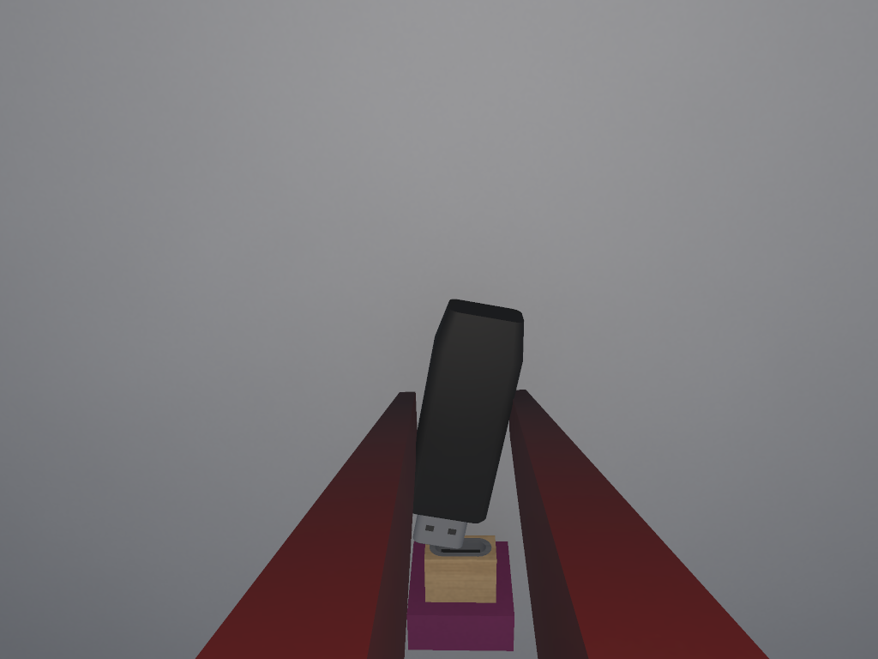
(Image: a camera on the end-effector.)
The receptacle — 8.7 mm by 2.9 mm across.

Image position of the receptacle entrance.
[460, 547]
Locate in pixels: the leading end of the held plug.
[437, 542]
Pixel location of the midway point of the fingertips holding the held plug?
[462, 411]
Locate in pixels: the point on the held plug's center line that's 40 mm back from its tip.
[485, 315]
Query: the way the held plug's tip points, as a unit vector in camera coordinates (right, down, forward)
[-0.17, 0.92, 0.34]
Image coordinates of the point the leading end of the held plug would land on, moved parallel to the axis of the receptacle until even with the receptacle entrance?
[437, 558]
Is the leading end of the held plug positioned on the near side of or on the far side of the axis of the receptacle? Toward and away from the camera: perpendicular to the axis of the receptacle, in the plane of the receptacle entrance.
Near side
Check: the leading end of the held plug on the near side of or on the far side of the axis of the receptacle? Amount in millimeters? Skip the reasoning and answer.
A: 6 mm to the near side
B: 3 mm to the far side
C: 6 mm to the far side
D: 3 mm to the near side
D
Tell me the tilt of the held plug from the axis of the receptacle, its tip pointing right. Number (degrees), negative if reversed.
-11
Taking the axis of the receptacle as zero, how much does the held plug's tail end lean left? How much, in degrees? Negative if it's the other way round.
-11
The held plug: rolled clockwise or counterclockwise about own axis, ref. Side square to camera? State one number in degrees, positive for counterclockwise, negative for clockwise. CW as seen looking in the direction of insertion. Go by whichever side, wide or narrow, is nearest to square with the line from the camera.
6
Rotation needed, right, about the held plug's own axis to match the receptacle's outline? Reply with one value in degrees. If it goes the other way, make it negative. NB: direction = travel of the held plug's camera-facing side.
-1
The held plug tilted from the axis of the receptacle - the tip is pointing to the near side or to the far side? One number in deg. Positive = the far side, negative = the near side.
-3
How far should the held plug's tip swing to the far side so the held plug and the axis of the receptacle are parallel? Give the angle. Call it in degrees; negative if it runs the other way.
3
